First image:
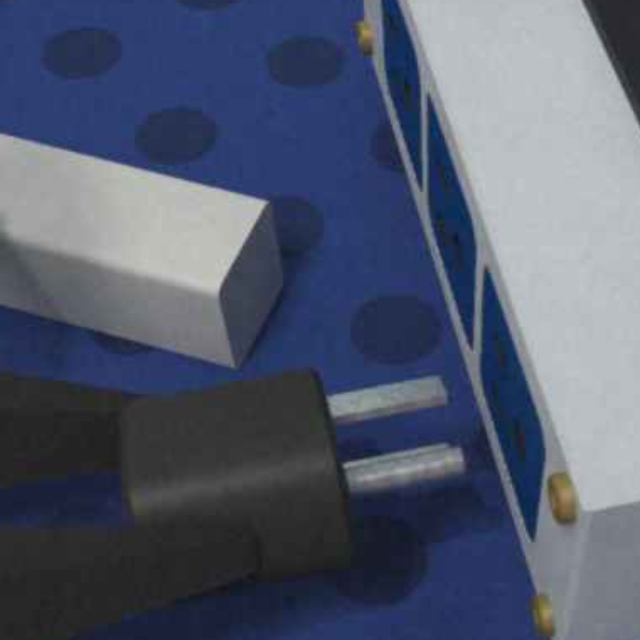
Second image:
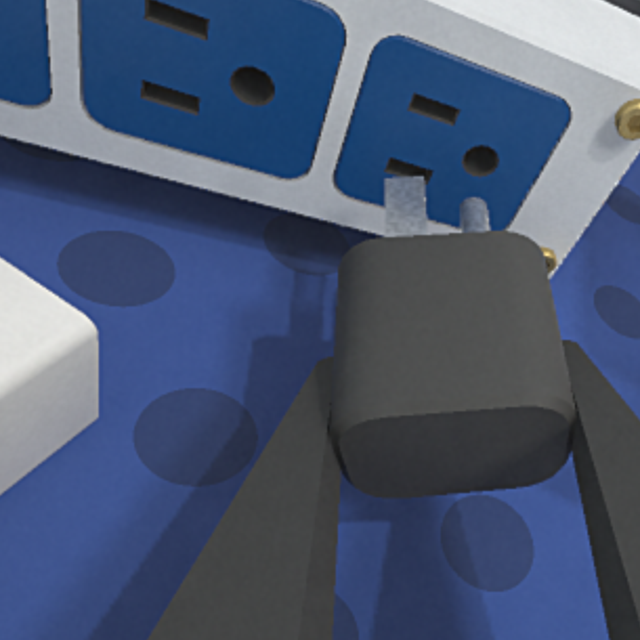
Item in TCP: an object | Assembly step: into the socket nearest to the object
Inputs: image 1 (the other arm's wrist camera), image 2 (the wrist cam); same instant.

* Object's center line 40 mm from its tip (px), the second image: (453, 402)
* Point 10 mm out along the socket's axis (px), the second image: (453, 188)
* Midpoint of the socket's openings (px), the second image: (449, 151)

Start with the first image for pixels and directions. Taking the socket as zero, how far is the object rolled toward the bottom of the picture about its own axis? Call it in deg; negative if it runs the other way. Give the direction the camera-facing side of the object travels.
-24
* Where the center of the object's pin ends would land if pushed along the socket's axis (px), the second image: (436, 178)

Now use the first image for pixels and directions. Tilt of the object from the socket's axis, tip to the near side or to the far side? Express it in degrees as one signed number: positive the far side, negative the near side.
0
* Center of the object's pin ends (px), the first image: (456, 440)
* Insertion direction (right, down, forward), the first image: [0.97, -0.20, 0.15]
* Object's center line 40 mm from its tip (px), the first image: (195, 492)

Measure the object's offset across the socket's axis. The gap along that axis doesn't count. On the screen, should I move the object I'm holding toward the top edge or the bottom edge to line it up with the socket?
top

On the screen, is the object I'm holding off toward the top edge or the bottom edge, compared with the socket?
bottom
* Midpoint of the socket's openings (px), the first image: (508, 407)
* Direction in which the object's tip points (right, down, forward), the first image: [0.97, -0.20, 0.15]
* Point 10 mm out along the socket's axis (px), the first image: (444, 420)
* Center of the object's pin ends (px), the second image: (438, 208)
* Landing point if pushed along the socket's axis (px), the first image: (506, 430)

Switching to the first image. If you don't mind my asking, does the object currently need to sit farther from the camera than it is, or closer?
closer
